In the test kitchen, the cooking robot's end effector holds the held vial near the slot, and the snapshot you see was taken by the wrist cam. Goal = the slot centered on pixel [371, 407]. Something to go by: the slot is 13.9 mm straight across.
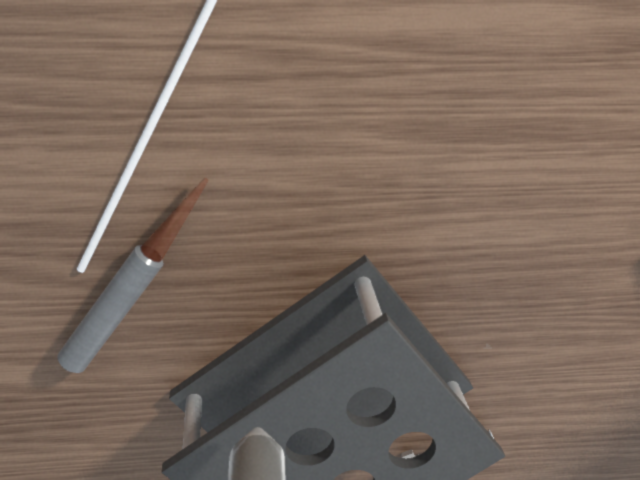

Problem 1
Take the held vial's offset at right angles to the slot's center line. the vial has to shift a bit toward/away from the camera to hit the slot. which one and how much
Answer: away, 5.0 mm
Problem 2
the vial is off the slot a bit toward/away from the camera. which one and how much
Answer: toward, 5.0 mm
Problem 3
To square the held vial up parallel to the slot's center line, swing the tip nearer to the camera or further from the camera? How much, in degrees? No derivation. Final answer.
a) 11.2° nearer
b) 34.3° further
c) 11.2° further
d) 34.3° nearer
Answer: a
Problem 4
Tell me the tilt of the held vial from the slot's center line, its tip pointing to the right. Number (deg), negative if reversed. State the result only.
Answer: 0.9
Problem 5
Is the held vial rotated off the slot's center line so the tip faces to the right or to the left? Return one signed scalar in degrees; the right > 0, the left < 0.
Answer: 0.9
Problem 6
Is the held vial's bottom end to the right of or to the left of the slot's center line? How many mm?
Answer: Left, 31.0 mm
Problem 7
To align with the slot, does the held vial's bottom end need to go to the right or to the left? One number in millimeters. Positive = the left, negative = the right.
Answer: -31.0
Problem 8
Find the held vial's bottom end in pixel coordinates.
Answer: (257, 432)
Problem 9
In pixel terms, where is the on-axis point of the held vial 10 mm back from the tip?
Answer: (257, 454)
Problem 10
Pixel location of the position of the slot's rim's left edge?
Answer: (346, 411)
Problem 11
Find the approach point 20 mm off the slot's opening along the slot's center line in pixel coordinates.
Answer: (385, 460)
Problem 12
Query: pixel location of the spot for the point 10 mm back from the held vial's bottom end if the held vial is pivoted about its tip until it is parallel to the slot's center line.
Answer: (258, 460)
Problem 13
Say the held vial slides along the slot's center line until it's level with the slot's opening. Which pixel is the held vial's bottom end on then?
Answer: (256, 412)
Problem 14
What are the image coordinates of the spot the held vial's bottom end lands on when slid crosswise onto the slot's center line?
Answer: (376, 427)
